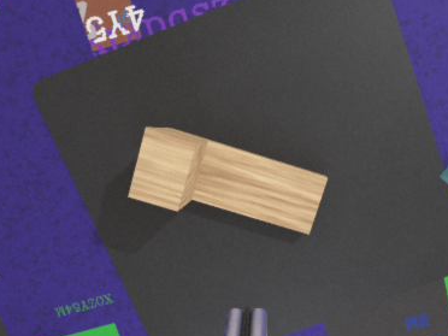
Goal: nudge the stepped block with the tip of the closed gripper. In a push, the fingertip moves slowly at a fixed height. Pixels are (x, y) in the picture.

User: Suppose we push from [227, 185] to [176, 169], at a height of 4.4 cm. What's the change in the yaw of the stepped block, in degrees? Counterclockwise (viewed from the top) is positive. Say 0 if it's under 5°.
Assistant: 0
